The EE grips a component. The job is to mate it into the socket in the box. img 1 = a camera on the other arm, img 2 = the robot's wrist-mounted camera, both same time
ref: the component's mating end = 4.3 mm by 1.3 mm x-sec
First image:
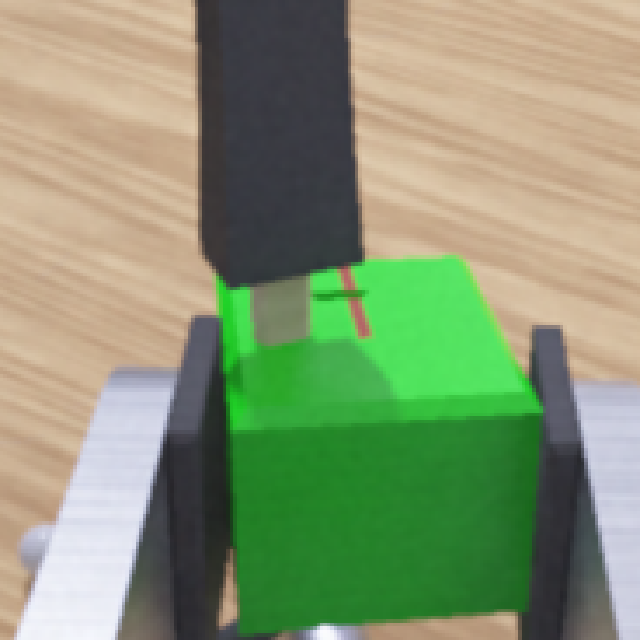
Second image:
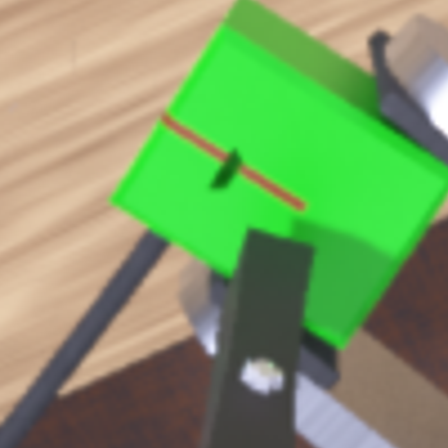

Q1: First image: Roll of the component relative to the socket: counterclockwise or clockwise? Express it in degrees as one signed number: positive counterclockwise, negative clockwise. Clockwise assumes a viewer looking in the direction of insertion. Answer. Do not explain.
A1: 15
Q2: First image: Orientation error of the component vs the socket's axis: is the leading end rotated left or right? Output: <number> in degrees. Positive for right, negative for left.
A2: 1
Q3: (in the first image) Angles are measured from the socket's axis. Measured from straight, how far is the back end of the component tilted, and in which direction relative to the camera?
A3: 4°, toward the camera
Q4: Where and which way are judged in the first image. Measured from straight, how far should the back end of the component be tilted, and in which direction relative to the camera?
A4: 4°, away from the camera
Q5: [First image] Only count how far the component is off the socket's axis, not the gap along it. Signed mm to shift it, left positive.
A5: -3.8 mm
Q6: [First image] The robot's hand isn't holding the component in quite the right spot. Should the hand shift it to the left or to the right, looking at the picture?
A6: It should shift it to the right.
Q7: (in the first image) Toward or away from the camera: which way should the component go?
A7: Away from the camera
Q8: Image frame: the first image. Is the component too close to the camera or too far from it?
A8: Too close
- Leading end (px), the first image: (285, 338)
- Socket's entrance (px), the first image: (338, 295)
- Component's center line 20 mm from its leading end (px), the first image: (272, 52)
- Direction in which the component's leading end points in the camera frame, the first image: [0.01, 0.89, 0.46]
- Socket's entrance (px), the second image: (227, 172)
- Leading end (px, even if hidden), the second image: (270, 257)
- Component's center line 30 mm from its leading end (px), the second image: (246, 418)
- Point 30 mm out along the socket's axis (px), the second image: (176, 291)
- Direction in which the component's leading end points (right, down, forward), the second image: [0.04, -0.24, 0.97]
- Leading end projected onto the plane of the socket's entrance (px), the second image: (270, 256)
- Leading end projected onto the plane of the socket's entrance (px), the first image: (285, 341)
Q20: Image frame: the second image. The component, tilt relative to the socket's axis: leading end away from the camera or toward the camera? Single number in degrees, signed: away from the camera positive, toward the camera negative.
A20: -2
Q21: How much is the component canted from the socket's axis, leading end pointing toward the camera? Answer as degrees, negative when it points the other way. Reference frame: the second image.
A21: 2
